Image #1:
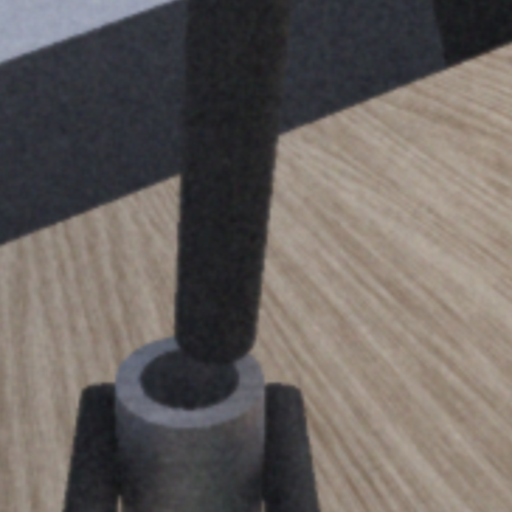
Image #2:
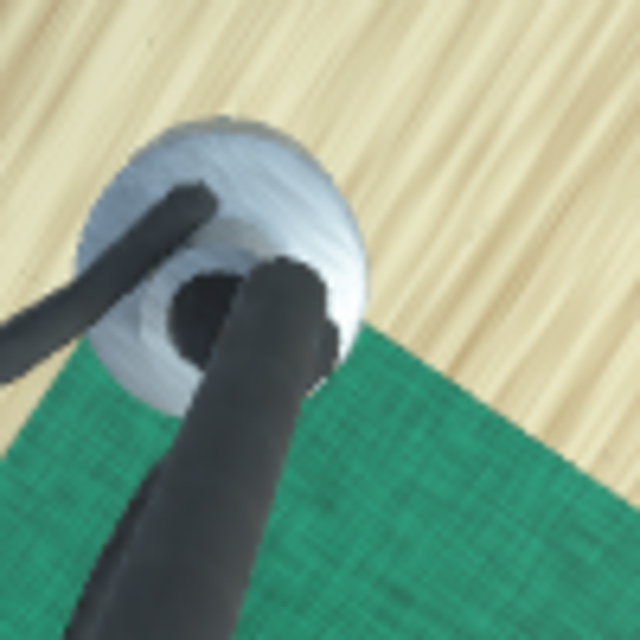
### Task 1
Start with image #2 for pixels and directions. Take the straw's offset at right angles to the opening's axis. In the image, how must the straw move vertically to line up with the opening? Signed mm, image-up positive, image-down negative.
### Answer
-2 mm
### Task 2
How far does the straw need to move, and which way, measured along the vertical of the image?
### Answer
2 mm toward the bottom
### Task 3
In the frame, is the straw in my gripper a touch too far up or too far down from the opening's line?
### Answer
up
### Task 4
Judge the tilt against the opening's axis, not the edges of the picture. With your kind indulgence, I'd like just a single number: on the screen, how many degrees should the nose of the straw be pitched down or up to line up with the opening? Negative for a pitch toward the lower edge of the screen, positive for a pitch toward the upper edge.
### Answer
-12°
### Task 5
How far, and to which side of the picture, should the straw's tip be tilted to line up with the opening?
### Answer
8° to the left
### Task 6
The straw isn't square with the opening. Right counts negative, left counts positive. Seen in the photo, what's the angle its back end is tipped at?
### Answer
8°
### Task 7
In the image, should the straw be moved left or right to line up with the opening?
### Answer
Left
